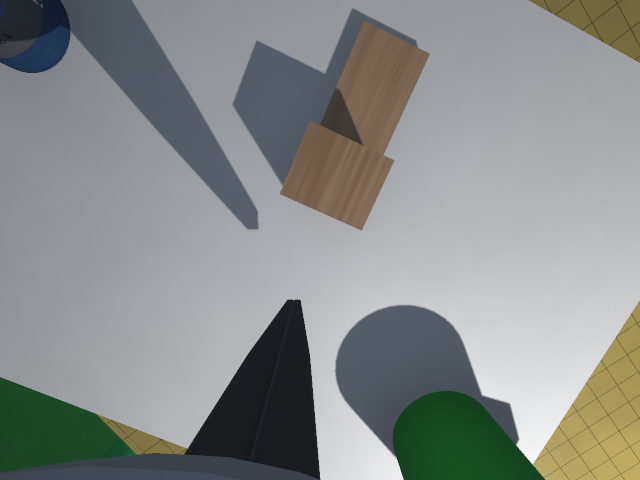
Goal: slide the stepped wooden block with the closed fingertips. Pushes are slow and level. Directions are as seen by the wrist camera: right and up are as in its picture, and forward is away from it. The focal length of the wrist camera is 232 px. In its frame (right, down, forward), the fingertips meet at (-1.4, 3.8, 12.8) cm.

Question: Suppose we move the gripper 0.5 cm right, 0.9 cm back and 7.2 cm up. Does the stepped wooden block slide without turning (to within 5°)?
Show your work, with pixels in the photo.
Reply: The push goes from (294, 308) to (301, 174).
In the photo, it goes mostly up.
The center of mass is at (344, 157). Projected to the push's height, it's at (350, 146).
The push's line passes left of the center of mass.
Pushing up, left of the center of mass, turns it clockwise.
Answer: No

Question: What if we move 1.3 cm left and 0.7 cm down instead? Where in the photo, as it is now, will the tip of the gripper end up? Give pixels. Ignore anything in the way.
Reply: (269, 320)

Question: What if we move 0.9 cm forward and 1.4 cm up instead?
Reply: (295, 280)
